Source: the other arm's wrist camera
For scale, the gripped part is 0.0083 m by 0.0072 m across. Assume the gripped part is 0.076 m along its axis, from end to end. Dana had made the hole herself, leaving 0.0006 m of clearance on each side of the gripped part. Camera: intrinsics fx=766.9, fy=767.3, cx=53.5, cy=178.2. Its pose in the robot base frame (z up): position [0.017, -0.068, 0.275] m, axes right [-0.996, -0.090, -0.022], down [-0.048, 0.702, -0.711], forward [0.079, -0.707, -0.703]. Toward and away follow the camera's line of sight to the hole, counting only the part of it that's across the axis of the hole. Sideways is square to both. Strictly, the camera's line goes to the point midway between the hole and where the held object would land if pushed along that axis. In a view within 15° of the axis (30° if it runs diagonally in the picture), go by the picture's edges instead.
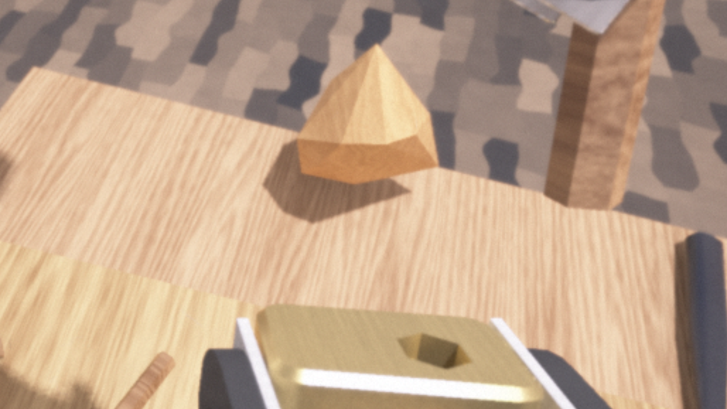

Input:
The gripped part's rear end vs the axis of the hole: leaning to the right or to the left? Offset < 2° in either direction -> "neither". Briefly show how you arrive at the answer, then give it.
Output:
Leading end at x=581, y=198
20 mm back along its center line: x=612, y=39
If it were straight, that would be at x=622, y=37
The difference has a component of 10.0 px to the left
At about 10.44 px/mm, that's 10.0 / 10.44 = 1.0 mm
Its rear end leans asin(1.0 / 20) = 3° that way, so its leading end points to the right
So: left
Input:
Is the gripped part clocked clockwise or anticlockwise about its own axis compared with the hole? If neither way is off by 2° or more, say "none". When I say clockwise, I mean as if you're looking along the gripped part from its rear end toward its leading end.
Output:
anticlockwise
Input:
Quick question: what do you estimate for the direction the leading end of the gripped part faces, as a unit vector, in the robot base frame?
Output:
[-0.08, 0.40, -0.91]
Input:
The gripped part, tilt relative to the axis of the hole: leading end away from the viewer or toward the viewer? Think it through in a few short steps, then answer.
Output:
If it were straight, the gripped part would be seen about 74° from end-on
It's seen about 69° from end-on
Its rear end leans 74 - 69 = 5° toward the viewer, so its leading end points away from the viewer
So: away
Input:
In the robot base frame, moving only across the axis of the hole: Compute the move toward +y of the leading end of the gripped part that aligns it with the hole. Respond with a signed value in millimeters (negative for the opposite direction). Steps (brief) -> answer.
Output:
Move to the right ≈ -12.5 mm, along [-0.88, 0.42, 0.21]
Move away from the viewer ≈ -6.1 mm, along [-0.47, -0.79, -0.39]
y: -12.5 × 0.42 + -6.1 × -0.79 = -0.4 mm
So: -0.4
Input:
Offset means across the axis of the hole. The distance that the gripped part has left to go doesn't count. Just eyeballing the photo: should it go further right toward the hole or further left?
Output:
It should go further left.
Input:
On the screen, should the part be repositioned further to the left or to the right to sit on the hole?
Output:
It should be repositioned further to the left.
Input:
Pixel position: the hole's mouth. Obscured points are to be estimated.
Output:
x=433, y=350
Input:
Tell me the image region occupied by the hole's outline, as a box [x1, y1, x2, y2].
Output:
[397, 333, 470, 368]
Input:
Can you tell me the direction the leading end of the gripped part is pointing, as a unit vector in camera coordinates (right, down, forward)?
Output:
[0.07, 0.93, 0.36]
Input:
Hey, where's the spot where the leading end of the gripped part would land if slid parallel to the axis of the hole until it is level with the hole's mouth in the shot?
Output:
x=541, y=359
